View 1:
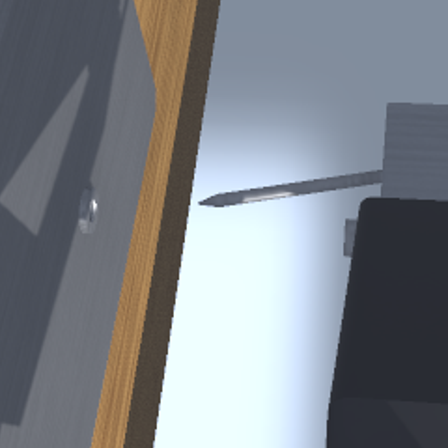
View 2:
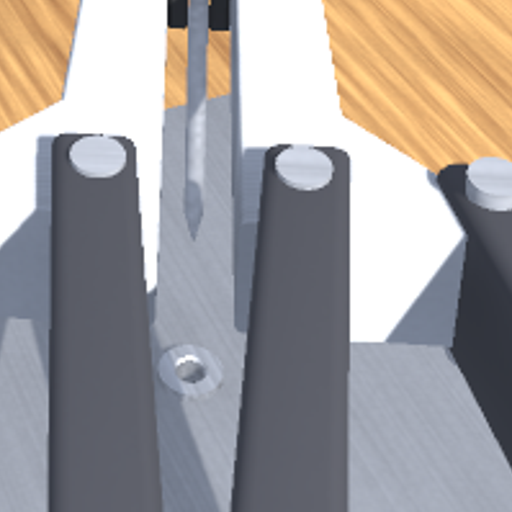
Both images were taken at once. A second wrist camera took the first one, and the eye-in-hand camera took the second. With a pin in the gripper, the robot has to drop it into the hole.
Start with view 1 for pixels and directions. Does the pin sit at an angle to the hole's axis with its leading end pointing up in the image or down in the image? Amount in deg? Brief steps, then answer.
Leading end at [197, 203]
20 mm back along its center line: [316, 186]
If it were straight, that would be at [319, 208]
The difference has a component of 23.2 px up in the image
At about 6.13 px/mm, that's 23.2 / 6.13 = 3.8 mm
Its back end leans asin(3.8 / 20) = 11° that way, so its leading end points down in the image
=> 11 degrees down

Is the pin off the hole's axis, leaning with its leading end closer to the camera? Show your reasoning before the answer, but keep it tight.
If it were straight, the pin would be seen about 80° from end-on
It's seen about 95° from end-on
Its back end leans 95 - 80 = 15° farther from the camera, so its leading end points closer to the camera
=> Yes

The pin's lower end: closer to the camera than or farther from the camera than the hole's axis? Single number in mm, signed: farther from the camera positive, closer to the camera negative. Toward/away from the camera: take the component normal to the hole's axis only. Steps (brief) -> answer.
View 1: leading end at [197, 203], hole at [92, 210]
View 2: leading end at [193, 239], hole at [190, 369]
Let g be the gap along the axis, d the offset away from view 1's camera, and s the offset downward in view 1
s ≈ -1.9 mm
In view 1 it looks 16.8 mm out along the axis: 0.97 g + 0.26 d = 16.8
In view 2 it looks -0.2 mm across the axis (right is positive): 0.56 d + 0.83 s = -0.2
Solving: g = 16.7 mm, d = 2.5 mm
=> 2.5
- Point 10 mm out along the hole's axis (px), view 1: [153, 213]
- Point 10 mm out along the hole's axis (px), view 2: [193, 304]
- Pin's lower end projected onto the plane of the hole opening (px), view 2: [189, 349]
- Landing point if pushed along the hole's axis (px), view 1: [97, 199]
